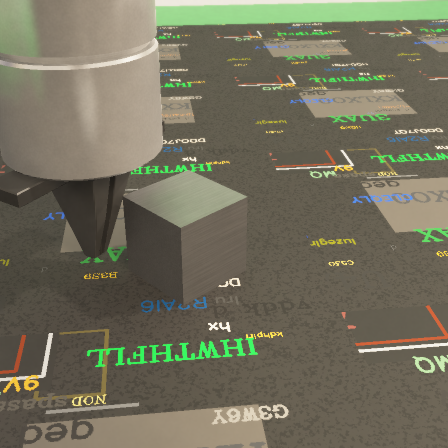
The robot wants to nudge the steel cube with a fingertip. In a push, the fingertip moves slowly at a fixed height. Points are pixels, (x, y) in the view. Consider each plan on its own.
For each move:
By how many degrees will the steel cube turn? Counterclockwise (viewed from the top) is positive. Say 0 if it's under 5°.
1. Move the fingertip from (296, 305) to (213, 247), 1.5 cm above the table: 14
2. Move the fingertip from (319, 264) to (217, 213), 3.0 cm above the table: 16
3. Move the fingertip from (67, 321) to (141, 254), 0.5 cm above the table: -29
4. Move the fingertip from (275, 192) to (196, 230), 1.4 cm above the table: 14
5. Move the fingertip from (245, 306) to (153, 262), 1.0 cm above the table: -52
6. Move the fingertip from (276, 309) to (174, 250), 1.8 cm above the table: -26
